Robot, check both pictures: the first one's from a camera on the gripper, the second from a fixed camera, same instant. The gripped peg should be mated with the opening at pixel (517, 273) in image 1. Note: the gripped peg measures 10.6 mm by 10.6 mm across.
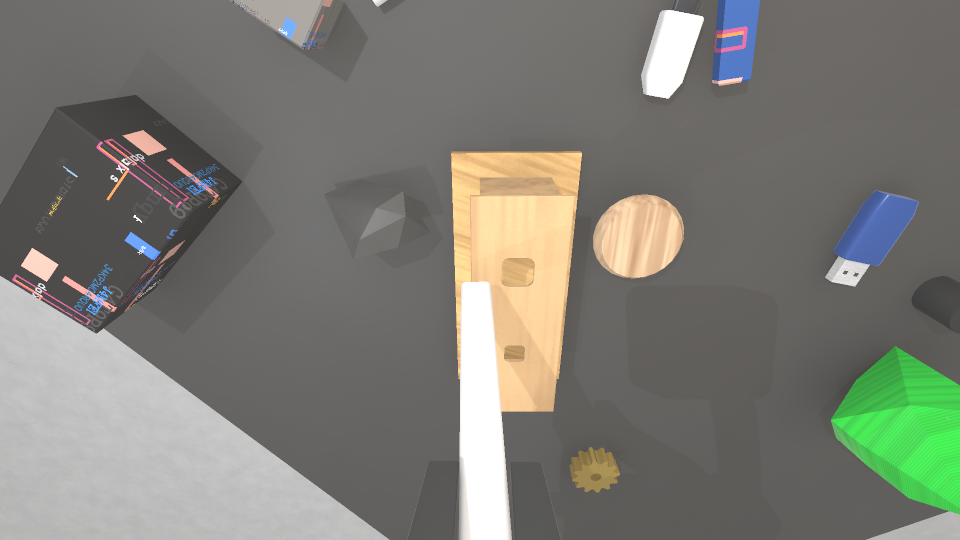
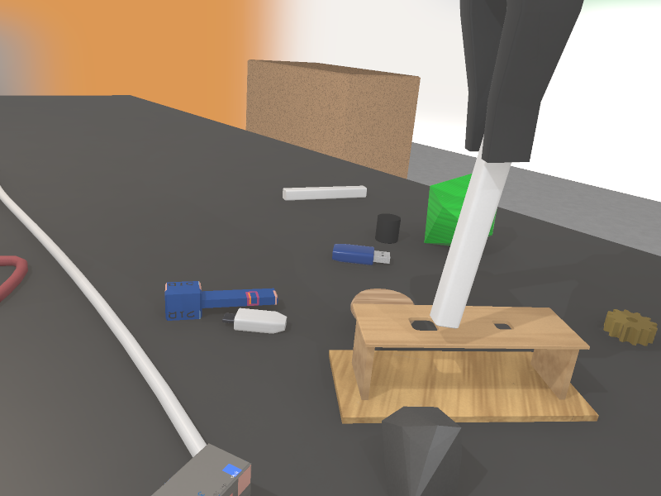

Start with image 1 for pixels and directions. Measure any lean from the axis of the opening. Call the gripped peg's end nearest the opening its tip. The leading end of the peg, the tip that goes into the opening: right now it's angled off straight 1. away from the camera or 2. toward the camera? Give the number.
2
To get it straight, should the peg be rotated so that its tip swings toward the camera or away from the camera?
Away from the camera
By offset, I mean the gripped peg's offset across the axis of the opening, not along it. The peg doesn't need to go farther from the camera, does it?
No, it doesn't.
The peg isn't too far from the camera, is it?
Yes, it is.
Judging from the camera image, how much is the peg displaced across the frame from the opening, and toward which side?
15.9 mm toward the left
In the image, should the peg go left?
No
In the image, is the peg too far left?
Yes
